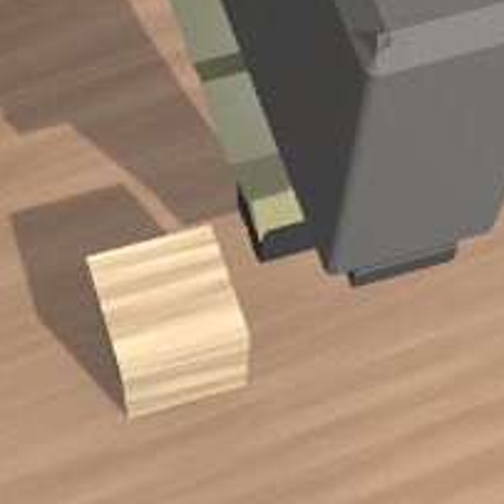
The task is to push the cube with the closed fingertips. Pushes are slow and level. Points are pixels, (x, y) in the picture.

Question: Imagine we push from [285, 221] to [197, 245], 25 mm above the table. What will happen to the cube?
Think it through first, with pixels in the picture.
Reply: In the picture, it goes mostly left.
The center of mass is at [168, 323]. Projected to the push's height, it's at [167, 306].
The push's line passes above the center of mass.
Pushing left, above the center of mass, turns it counterclockwise.
Answer: It slides, and turns counterclockwise by about 15° (seen from above).
